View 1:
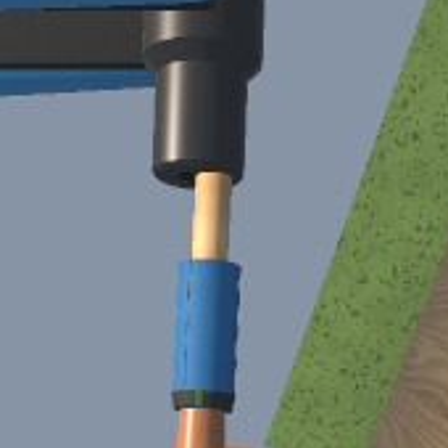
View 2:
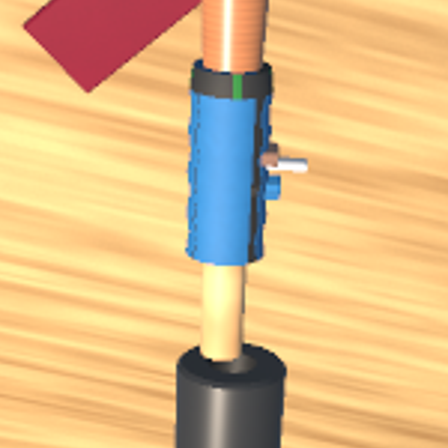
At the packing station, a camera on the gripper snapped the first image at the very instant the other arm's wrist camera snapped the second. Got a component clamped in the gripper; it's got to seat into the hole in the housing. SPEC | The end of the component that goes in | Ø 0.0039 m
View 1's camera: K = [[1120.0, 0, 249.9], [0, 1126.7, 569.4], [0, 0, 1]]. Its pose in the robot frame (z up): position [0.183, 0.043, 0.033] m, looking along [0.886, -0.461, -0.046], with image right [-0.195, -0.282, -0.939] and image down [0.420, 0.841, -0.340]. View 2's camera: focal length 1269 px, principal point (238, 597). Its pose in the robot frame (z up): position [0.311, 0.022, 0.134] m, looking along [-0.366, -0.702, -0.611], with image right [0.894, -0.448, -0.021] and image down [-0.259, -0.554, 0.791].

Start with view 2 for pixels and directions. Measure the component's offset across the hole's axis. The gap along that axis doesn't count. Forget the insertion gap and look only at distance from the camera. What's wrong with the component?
Too far from the camera.
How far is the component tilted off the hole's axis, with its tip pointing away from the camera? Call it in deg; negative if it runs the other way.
1
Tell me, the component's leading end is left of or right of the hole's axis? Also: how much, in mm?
Left, 1.0 mm
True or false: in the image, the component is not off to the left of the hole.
False
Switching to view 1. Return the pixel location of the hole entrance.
(197, 177)
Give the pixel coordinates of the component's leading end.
(214, 177)
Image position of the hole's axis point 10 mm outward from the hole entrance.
(194, 271)
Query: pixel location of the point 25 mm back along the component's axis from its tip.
(202, 413)
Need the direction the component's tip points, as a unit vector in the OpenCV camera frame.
[0.05, -1.00, -0.04]
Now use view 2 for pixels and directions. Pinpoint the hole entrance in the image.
(231, 361)
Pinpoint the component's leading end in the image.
(221, 351)
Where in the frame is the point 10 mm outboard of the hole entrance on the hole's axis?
(237, 254)
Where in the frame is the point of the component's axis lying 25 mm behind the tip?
(232, 61)
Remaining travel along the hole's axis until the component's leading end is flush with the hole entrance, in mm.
0.2 mm
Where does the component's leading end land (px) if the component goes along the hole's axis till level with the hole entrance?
(221, 353)
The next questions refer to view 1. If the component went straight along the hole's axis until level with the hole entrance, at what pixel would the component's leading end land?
(214, 175)
